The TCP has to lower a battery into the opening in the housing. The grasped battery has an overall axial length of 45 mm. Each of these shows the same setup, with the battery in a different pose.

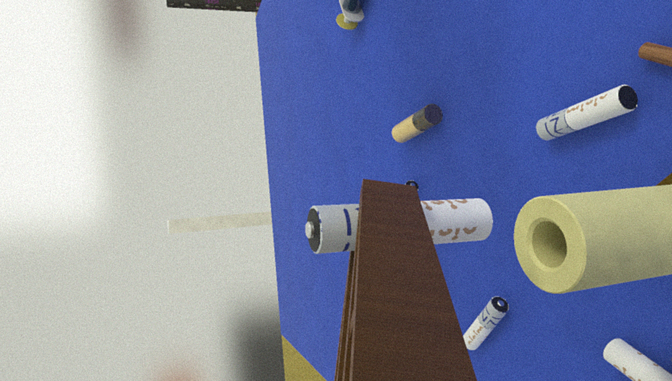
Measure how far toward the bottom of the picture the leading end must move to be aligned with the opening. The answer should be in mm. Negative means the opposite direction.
8

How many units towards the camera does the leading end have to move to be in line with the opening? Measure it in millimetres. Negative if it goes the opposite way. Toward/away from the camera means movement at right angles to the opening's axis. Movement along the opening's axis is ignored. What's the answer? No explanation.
3

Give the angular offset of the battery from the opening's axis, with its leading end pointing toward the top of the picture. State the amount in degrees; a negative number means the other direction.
-2
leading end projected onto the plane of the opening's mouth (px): (531, 214)

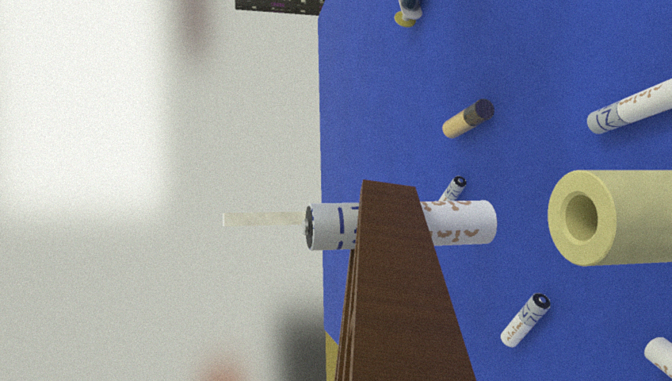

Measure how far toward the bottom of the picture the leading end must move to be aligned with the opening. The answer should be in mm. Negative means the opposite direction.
0

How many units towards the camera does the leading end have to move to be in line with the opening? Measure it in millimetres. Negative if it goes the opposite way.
-1

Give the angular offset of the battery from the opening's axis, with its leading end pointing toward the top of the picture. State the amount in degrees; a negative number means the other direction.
0
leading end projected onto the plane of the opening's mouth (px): (579, 219)

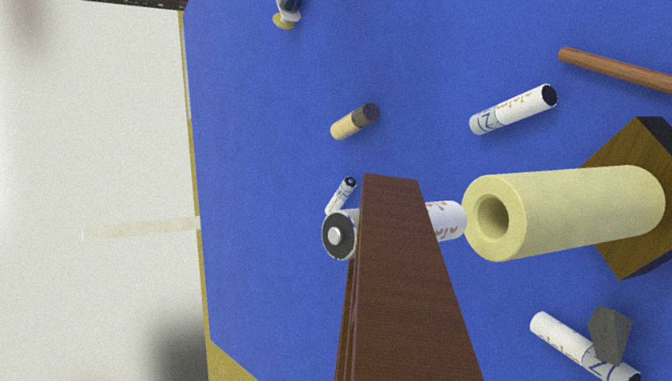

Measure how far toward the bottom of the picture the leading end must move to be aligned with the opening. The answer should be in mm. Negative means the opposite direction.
1

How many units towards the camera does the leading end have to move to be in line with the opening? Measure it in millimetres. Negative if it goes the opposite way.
2
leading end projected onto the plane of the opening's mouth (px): (484, 215)

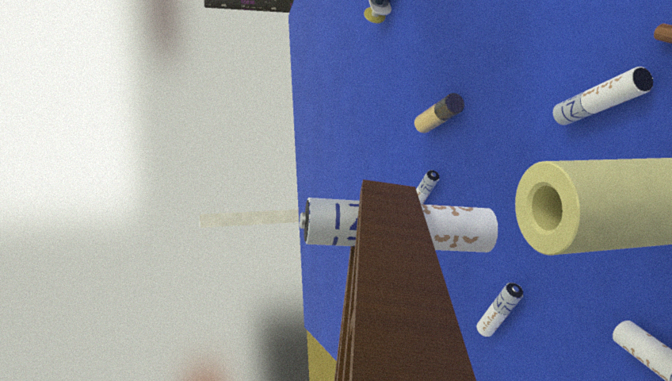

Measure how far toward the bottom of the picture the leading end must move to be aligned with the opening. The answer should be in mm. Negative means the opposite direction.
-5

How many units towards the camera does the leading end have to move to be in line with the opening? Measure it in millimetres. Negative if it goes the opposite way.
-5

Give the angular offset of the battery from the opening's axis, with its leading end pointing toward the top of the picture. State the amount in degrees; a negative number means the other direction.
-6
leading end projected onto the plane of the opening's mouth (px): (559, 225)

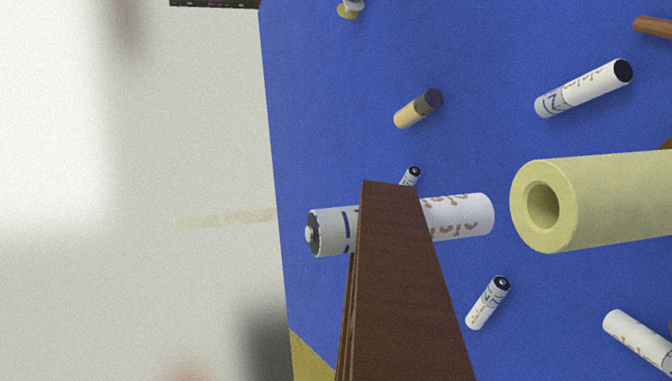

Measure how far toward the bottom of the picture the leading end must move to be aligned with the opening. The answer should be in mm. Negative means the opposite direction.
0

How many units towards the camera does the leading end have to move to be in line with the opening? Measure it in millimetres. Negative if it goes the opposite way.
0

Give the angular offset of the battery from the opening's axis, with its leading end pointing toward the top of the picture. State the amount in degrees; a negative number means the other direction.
0
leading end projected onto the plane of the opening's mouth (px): (539, 206)

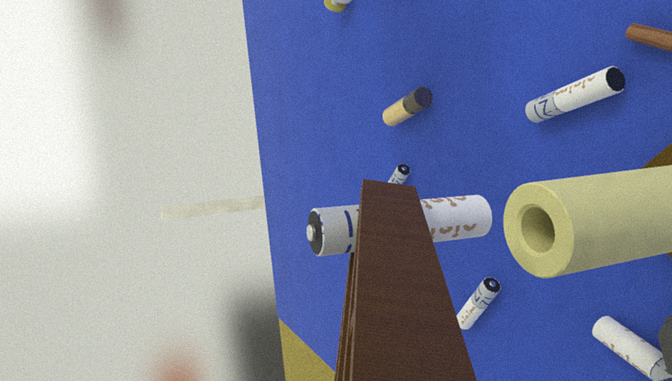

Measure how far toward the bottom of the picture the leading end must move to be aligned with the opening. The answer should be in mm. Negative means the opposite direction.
6

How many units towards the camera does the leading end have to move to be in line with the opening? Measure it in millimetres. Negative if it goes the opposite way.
2

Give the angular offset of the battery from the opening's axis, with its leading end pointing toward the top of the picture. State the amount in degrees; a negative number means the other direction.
-2
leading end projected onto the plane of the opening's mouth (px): (524, 208)

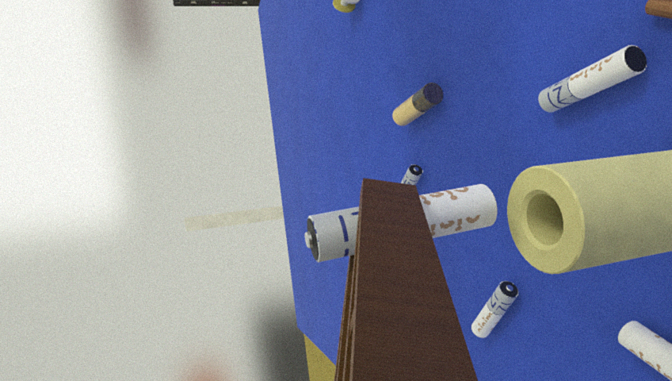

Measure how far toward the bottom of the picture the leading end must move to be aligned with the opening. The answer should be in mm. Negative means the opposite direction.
5

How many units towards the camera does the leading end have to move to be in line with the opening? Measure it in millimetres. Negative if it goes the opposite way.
10

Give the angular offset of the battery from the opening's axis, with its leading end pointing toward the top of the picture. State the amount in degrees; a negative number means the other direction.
3
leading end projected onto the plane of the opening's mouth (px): (507, 201)

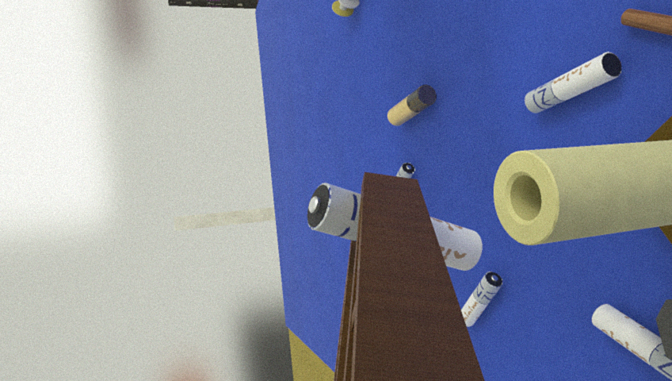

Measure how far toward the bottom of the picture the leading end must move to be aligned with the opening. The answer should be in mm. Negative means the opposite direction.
-12

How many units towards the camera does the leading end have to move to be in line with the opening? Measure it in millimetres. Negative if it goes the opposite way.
5

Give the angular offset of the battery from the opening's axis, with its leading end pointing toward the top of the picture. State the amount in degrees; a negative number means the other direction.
-19
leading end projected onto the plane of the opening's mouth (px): (518, 243)
